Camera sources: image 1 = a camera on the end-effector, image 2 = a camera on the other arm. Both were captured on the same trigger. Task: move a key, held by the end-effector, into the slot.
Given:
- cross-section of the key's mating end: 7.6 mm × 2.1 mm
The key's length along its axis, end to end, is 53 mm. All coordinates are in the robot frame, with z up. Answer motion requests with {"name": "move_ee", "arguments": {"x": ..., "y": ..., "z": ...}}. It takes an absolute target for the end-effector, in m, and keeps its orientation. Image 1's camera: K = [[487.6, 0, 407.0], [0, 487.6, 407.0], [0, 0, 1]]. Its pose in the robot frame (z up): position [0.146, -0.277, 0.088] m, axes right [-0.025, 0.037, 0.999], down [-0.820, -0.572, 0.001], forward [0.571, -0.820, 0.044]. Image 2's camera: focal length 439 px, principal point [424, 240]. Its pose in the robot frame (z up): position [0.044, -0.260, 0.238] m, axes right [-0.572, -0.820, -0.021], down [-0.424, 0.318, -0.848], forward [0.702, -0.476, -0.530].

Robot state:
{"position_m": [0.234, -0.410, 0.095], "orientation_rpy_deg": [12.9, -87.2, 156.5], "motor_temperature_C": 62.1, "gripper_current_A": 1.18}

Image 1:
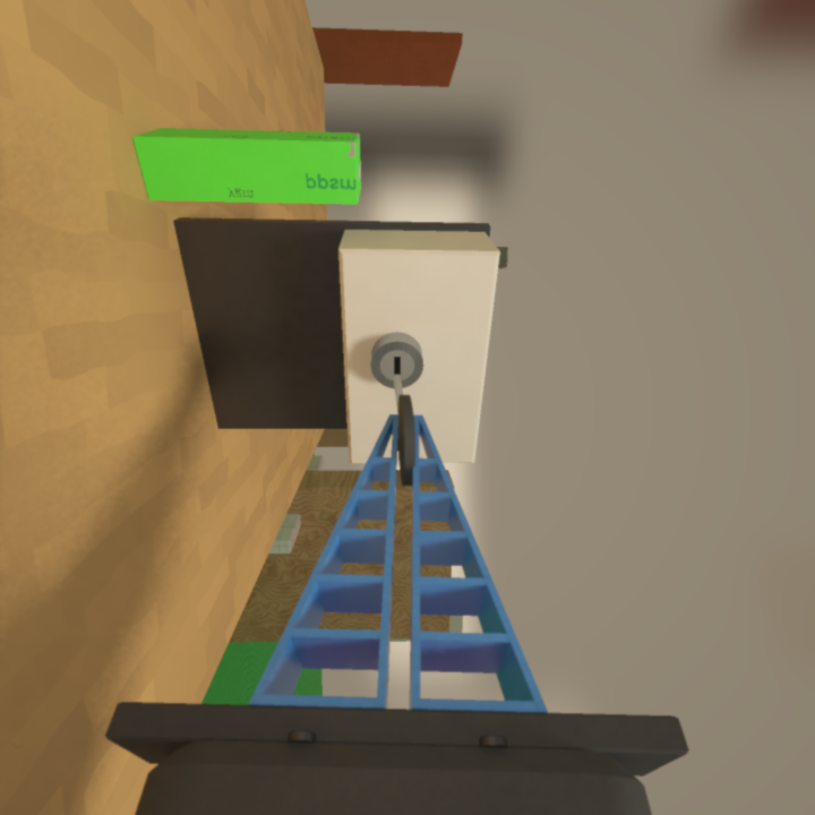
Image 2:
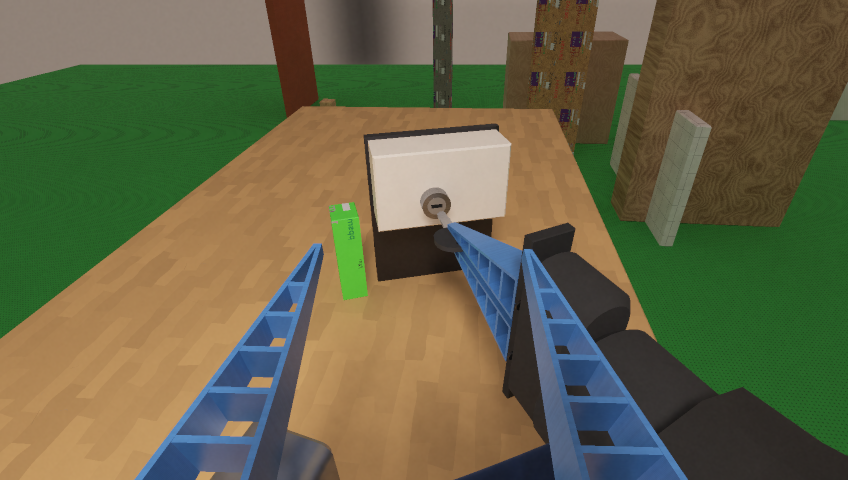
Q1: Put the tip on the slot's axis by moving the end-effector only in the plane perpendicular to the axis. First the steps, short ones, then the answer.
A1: Now at [0.234, -0.410, 0.095]
Move by [0.000, 0.001, 0.000]
x: 0.234 + 0.000 = 0.234
y: -0.410 + 0.001 = -0.409
z: 0.095 + 0.000 = 0.095
=> {"name": "move_ee", "arguments": {"x": 0.234, "y": -0.409, "z": 0.095}}
